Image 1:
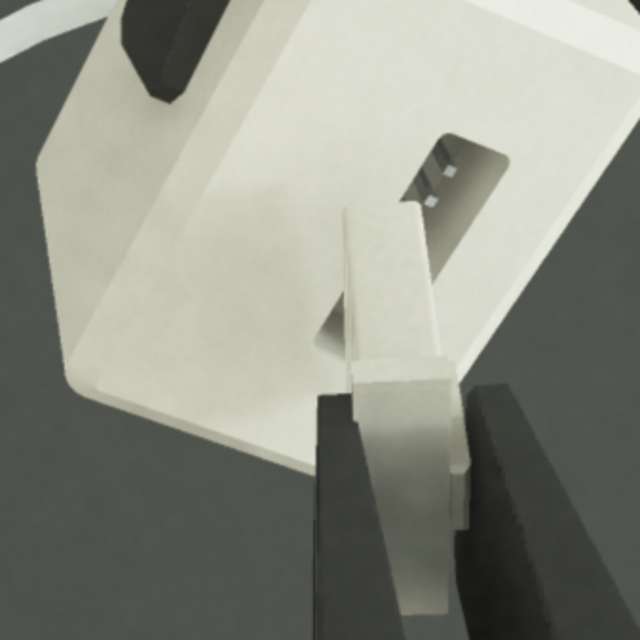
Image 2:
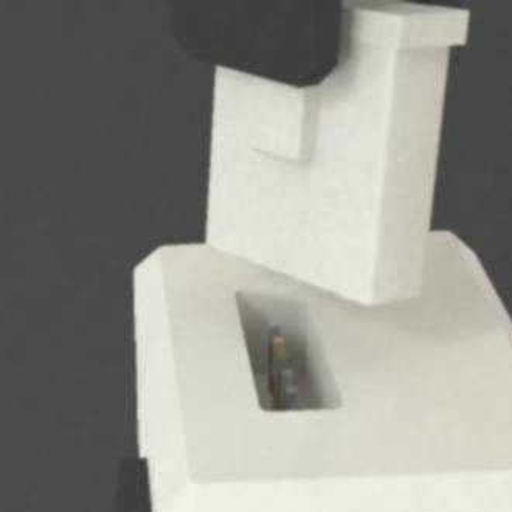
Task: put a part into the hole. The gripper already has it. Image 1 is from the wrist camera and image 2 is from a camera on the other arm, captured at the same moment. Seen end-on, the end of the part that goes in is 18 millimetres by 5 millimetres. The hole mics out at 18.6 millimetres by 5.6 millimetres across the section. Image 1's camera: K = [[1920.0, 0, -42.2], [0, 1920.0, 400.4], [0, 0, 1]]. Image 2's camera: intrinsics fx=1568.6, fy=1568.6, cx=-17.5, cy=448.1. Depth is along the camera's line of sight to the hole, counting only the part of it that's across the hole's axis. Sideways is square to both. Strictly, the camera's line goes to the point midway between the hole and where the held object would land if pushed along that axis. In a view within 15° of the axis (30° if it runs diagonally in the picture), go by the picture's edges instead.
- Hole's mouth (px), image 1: [407, 256]
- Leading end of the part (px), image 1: [381, 310]
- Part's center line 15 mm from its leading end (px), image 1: [397, 461]
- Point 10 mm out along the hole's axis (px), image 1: [442, 333]
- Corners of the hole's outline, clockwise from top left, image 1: [443, 129], [514, 158], [375, 373], [307, 348]
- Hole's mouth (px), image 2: [285, 345]
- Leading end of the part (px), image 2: [307, 271]
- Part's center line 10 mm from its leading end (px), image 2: [319, 130]
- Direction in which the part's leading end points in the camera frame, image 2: [0.00, 0.93, 0.38]
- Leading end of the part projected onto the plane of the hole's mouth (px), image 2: [305, 328]
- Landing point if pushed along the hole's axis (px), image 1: [367, 276]

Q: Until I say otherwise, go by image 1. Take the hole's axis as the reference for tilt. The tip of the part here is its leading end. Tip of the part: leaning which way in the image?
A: Right

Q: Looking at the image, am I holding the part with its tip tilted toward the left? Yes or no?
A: No

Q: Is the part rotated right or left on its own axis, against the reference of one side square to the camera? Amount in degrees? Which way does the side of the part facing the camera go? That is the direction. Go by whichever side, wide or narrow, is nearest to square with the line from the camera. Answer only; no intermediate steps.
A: Right, 4°

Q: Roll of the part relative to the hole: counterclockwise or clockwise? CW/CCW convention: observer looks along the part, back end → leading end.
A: Counterclockwise

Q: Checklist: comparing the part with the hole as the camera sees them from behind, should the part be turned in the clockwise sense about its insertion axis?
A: Yes

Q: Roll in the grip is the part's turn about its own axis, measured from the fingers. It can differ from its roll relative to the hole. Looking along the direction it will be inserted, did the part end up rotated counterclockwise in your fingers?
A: Yes

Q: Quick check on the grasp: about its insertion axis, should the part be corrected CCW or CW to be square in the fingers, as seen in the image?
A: CW

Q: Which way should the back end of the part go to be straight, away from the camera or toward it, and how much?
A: Toward the camera, 3 degrees.

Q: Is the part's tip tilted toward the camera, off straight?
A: Yes.

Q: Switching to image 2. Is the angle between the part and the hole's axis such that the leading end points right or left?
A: Left
